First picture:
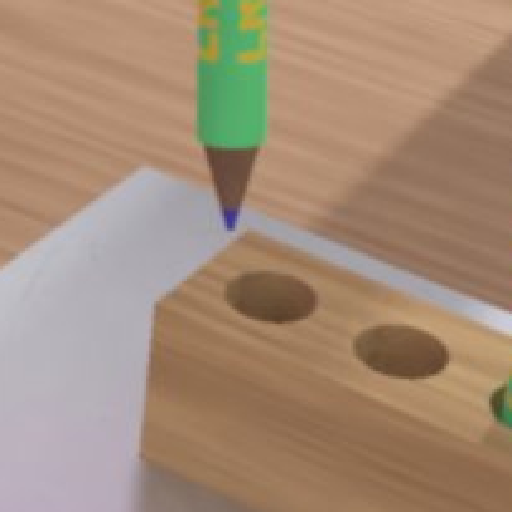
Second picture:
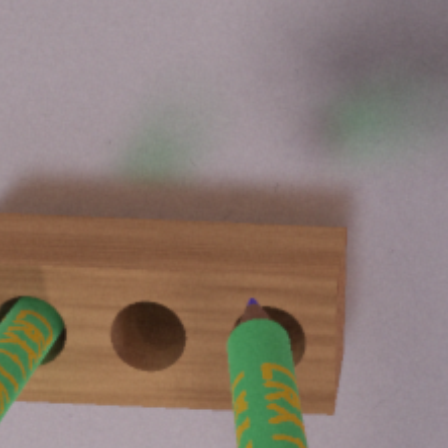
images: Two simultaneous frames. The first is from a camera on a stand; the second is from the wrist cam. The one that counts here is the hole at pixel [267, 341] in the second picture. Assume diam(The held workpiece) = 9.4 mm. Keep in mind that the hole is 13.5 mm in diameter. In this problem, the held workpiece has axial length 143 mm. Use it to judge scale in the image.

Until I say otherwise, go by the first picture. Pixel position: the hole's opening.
(271, 296)
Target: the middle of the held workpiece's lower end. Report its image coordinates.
(230, 229)
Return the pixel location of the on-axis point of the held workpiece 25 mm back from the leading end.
(232, 53)
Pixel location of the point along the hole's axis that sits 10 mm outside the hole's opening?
(278, 238)
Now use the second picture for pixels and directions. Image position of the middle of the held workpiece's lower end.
(252, 300)
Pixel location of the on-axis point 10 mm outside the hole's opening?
(261, 365)
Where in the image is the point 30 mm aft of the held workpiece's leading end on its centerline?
(267, 411)
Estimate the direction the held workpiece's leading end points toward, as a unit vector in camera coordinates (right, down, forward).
[-0.17, -0.48, 0.86]
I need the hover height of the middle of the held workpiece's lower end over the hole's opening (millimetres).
19.2 mm
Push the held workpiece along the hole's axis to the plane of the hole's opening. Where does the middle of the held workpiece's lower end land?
(266, 259)
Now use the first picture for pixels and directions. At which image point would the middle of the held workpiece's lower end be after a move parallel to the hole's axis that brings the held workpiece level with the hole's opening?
(216, 344)
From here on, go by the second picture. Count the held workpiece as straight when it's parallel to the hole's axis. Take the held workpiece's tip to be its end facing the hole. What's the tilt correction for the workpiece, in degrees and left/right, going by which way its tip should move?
14° right
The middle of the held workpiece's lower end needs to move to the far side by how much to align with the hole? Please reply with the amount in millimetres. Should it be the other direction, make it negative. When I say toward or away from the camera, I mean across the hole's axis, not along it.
14.8
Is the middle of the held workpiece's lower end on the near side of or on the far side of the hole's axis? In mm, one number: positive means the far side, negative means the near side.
-14.8
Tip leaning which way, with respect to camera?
Toward the camera.
